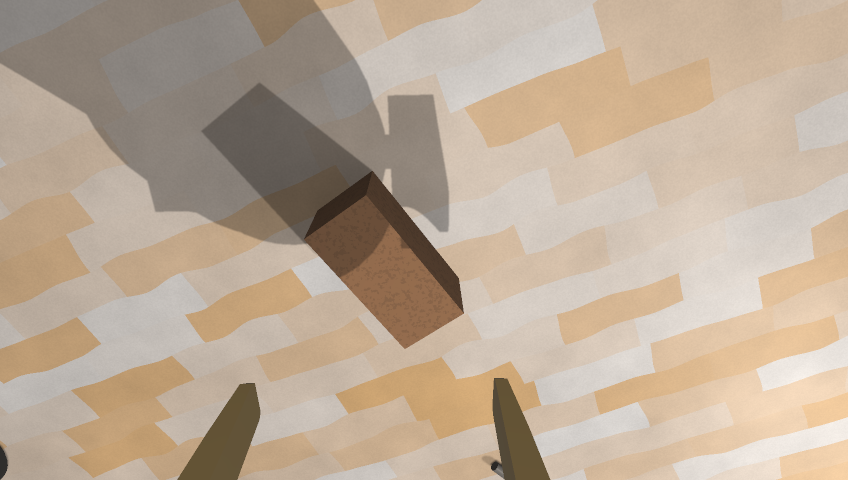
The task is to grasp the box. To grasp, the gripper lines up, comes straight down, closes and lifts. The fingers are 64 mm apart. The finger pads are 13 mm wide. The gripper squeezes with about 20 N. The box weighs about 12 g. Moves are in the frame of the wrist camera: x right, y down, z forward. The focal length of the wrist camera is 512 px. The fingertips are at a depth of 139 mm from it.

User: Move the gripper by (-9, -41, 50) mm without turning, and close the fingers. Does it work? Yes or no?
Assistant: Yes
